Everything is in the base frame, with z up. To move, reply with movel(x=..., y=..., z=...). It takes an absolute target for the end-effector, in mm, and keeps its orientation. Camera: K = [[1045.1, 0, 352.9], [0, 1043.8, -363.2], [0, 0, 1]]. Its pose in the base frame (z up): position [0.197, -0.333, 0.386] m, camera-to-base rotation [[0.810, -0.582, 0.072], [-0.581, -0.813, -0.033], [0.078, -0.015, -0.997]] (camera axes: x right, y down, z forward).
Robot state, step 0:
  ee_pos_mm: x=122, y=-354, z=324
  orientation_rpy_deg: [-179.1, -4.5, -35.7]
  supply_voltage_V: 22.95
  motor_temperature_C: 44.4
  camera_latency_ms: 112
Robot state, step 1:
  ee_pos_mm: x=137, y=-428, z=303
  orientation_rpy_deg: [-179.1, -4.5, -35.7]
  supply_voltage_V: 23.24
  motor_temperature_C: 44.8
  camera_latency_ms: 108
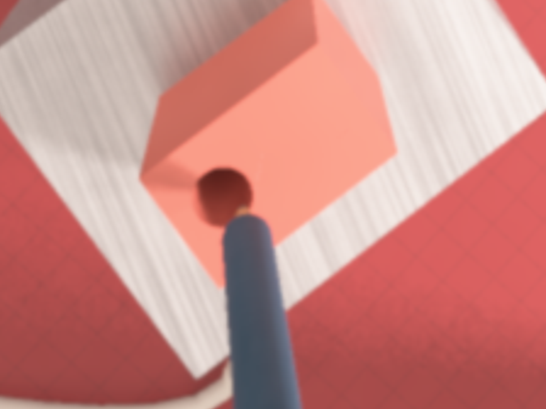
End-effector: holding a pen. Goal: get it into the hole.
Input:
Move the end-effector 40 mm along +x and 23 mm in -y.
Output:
movel(x=177, y=-451, z=303)
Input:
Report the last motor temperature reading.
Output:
44.8 C
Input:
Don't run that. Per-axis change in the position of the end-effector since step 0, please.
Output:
x=15, y=-74, z=-21
